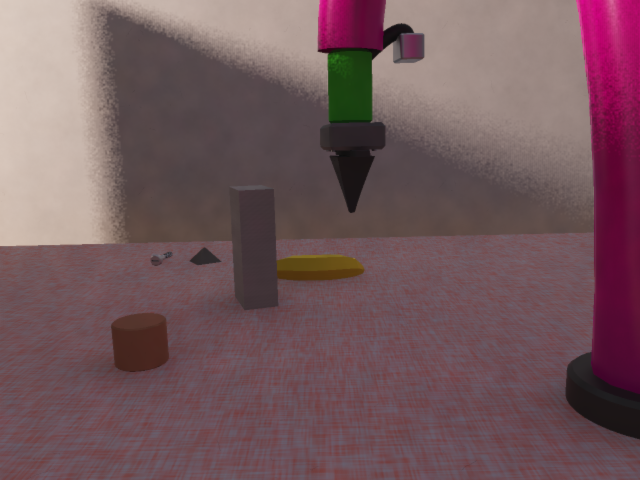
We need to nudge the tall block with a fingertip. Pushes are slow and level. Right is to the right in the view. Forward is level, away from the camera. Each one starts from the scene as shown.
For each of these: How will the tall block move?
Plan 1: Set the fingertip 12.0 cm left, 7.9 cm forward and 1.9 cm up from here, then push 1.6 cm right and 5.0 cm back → It starts to tip over.
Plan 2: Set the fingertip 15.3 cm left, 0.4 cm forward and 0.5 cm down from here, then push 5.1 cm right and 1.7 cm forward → It starts to tip over.
